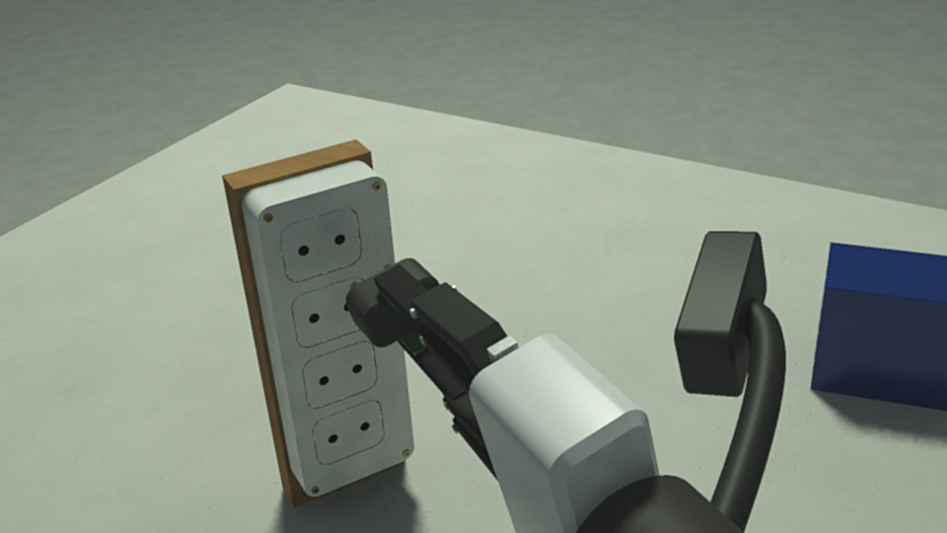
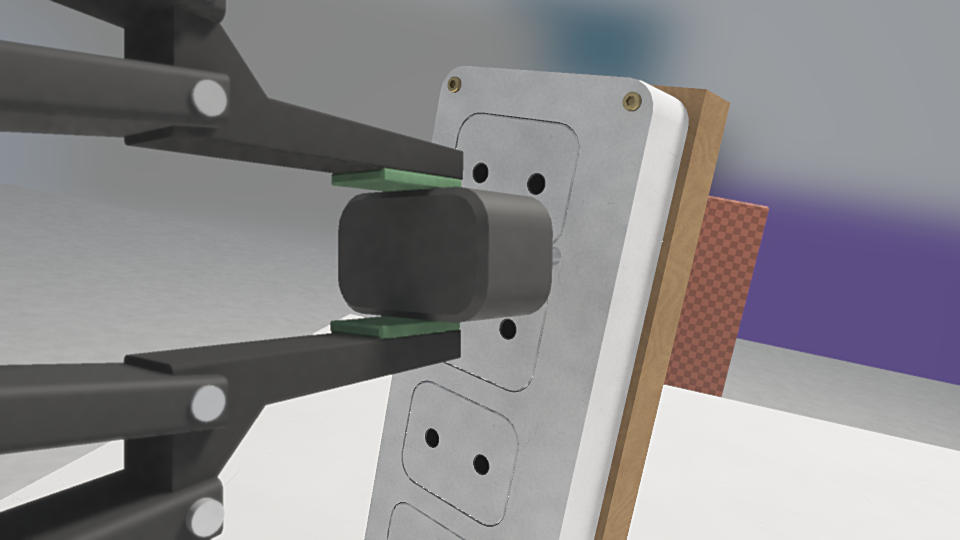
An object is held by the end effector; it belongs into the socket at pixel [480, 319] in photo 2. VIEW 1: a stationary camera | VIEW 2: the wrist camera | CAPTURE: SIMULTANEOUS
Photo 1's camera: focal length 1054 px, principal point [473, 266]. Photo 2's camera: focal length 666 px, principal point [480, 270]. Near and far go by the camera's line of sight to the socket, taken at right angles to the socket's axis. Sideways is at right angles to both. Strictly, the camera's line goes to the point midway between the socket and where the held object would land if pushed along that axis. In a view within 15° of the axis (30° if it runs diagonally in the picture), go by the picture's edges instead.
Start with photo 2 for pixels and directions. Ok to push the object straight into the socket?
No. Roll the object 12° clockwise, as seen from its tail end. Move the object 15.7 mm toward the bottom of the picture and 23.8 mm further from the camera. Then slide it straight in.
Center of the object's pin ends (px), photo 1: [370, 276]
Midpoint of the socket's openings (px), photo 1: [331, 312]
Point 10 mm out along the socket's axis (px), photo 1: [339, 321]
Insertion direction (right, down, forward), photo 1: [-0.49, -0.43, 0.76]
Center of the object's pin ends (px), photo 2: [520, 255]
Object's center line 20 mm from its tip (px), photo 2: [467, 255]
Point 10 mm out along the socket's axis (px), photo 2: [457, 321]
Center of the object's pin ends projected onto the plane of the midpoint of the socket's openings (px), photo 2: [550, 256]
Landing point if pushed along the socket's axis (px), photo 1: [359, 264]
